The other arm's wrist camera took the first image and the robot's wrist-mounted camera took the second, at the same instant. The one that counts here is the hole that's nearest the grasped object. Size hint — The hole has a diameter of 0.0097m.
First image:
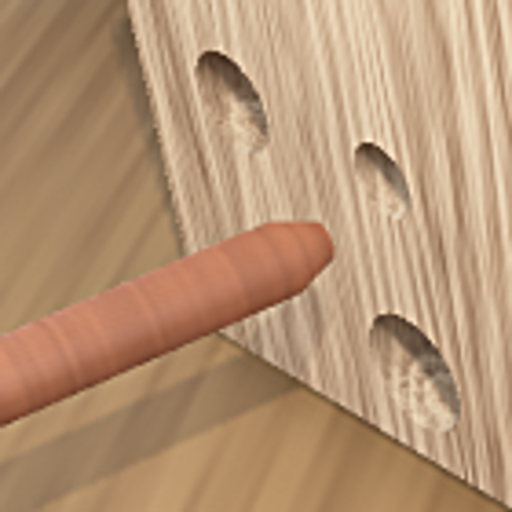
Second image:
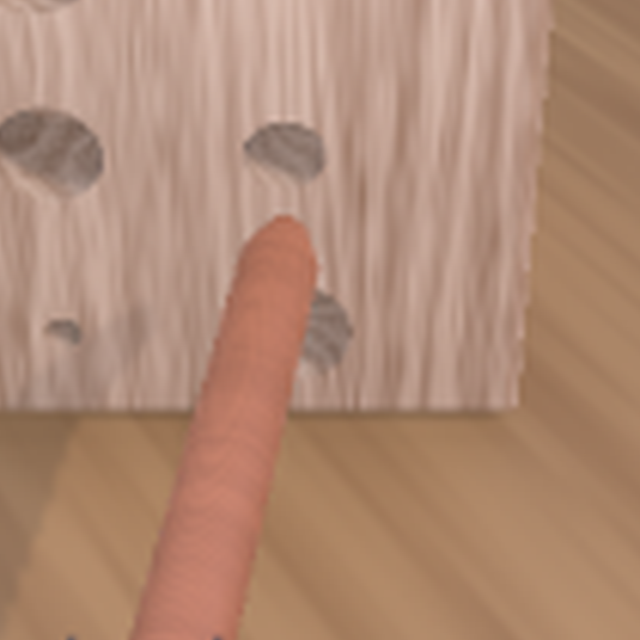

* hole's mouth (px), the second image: [284, 155]
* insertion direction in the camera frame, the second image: [0.01, -0.50, 0.87]
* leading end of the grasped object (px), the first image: [324, 240]
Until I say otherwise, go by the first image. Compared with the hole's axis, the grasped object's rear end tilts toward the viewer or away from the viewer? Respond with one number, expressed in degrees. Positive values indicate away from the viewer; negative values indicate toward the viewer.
+8
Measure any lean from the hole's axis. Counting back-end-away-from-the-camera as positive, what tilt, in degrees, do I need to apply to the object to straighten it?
-8 degrees
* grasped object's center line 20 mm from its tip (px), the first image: [165, 309]
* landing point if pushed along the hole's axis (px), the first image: [387, 204]
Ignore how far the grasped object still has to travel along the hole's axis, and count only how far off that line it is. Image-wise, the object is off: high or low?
Low
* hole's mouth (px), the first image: [382, 181]
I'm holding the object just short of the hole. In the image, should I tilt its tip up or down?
Up
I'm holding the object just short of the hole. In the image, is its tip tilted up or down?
Down
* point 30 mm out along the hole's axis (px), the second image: [283, 348]
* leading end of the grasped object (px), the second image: [287, 231]
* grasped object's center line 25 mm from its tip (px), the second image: [243, 402]
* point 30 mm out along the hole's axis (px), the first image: [171, 300]
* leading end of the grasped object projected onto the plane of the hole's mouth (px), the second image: [287, 175]
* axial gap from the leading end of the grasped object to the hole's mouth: 9 mm
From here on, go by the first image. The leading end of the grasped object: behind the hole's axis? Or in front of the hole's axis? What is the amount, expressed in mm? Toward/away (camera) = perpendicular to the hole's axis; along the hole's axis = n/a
2 mm behind
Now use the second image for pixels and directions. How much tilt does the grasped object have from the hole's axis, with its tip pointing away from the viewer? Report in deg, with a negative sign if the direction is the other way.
0
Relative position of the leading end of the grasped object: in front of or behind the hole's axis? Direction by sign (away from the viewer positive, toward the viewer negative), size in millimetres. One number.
+3
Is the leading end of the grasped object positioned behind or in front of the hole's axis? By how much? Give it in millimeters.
3 mm behind
